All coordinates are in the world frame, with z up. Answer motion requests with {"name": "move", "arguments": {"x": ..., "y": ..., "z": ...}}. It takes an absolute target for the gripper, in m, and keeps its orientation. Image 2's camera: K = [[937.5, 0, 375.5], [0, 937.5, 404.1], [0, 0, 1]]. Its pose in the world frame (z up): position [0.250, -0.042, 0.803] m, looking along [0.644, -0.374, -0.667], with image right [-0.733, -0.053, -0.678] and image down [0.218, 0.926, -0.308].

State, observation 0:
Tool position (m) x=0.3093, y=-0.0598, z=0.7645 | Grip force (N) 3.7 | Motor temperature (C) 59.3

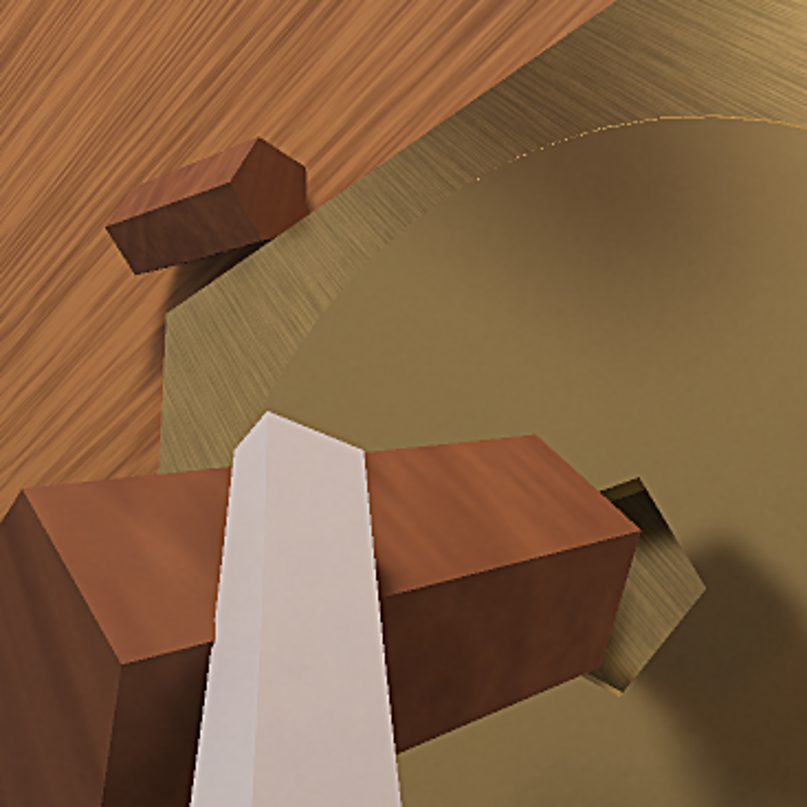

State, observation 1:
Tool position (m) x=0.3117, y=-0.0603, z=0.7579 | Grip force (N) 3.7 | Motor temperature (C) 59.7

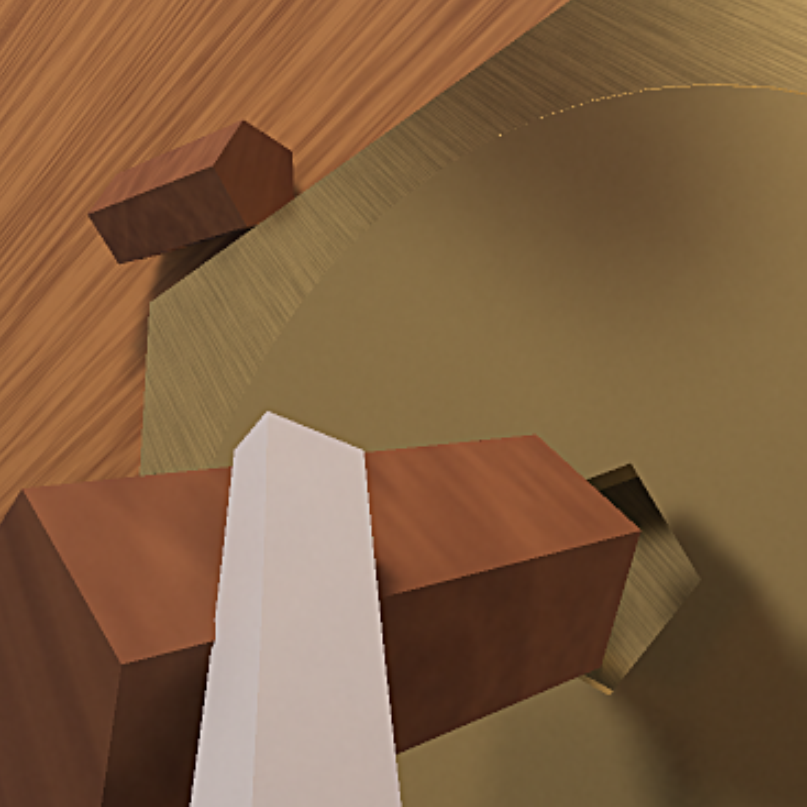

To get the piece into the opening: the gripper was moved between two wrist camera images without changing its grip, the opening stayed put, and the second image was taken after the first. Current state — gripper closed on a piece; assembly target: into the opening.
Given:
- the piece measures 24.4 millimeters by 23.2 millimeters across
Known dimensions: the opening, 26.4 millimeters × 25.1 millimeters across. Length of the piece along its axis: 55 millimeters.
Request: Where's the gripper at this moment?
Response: x=0.3117, y=-0.0603, z=0.7579

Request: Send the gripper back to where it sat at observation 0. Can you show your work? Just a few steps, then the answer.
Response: Now at x=0.3117, y=-0.0603, z=0.7579
Move by x=-0.0024, y=0.0005, z=0.0066
x: 0.3117 - 0.0024 = 0.3093
y: -0.0603 + 0.0005 = -0.0598
z: 0.7579 + 0.0066 = 0.7645
=> {"name": "move", "arguments": {"x": 0.3093, "y": -0.0598, "z": 0.7645}}

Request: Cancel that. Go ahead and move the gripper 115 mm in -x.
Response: {"name": "move", "arguments": {"x": 0.1967, "y": -0.0603, "z": 0.7579}}
